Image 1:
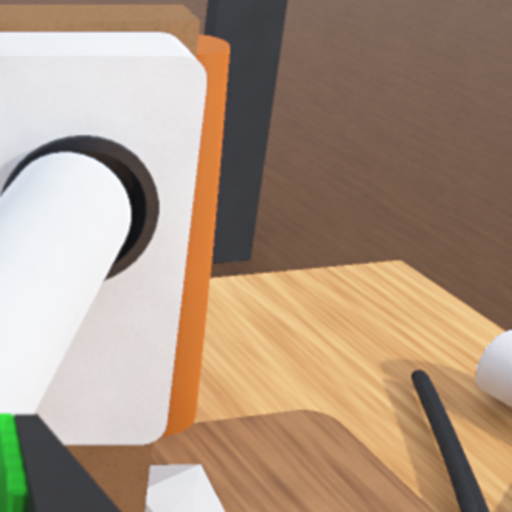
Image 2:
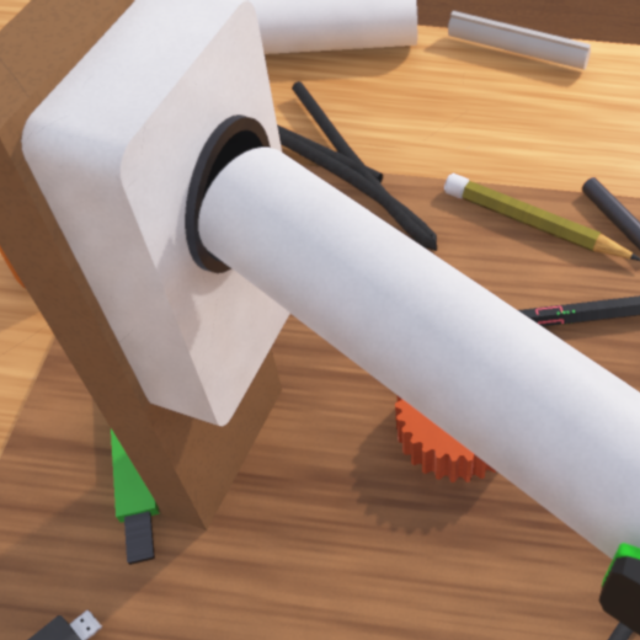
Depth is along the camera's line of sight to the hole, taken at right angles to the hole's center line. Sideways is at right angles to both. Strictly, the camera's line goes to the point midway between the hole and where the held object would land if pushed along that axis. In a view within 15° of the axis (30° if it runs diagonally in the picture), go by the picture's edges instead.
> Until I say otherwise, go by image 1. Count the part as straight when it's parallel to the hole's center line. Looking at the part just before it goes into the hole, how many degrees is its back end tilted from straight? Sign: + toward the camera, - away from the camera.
+9°
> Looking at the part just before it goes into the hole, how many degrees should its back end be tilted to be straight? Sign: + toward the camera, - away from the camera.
-9°
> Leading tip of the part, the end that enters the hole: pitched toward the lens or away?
Away
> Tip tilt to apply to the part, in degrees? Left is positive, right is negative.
+20°
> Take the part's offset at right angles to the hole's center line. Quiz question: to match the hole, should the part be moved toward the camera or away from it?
Away from it
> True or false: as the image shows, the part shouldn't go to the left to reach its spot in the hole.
True
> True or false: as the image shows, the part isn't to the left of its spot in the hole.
False
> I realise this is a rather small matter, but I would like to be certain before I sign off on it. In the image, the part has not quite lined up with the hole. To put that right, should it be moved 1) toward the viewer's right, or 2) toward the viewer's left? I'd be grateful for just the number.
1
